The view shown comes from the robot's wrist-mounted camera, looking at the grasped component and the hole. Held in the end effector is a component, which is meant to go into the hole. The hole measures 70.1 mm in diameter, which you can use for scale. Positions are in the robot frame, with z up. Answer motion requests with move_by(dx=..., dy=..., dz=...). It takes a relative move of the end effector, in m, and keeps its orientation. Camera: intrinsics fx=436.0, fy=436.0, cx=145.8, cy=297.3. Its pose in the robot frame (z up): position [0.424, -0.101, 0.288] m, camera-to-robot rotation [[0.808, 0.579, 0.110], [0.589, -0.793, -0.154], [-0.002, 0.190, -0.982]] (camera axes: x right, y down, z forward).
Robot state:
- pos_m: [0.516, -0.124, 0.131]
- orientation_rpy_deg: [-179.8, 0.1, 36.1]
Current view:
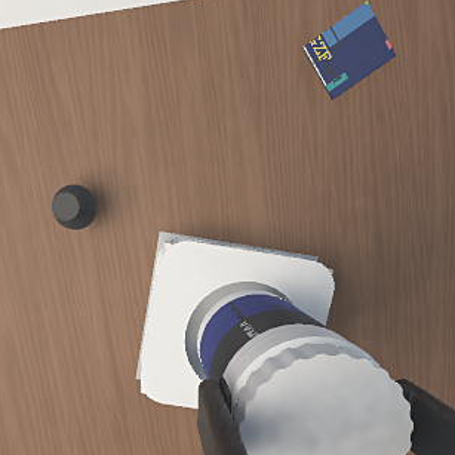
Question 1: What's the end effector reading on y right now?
-0.124 m
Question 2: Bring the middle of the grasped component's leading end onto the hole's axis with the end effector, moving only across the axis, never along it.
move_by(dx=-0.002, dy=-0.002, dz=0.000)
